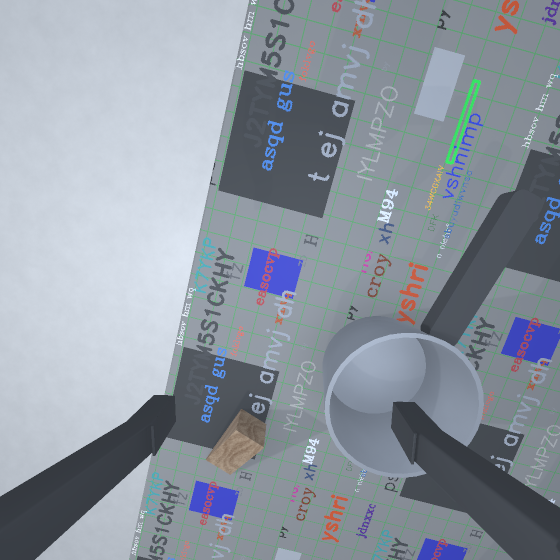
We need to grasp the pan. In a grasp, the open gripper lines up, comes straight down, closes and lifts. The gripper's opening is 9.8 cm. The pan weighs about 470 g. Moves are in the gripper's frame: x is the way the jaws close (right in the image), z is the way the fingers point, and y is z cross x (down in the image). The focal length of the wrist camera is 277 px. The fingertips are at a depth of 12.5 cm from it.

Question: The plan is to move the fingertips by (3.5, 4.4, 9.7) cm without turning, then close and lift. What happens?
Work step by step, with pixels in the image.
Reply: Open fingertips: (266, 387) and (385, 390)
Their height above the table: 4.5 cm
Way in: clear.
The fingers overlap it by 2.3 cm from their tips.
Width at the pads: 0.6 cm
Once gripped, the pads press on it about 5° from head-on.
Weight: about 470 g
Center of mass: (389, 373), 5.8 cm horizontally from the middle of where it's gripped
The pads can hold that.
Answer: It's held firmly, and lifts cleanly.

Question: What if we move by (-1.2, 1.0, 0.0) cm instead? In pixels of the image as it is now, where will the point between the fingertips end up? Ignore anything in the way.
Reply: (255, 430)

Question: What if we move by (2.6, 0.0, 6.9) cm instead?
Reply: (321, 351)

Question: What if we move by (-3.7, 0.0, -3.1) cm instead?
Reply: (174, 464)

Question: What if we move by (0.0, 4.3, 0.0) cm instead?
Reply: (281, 494)
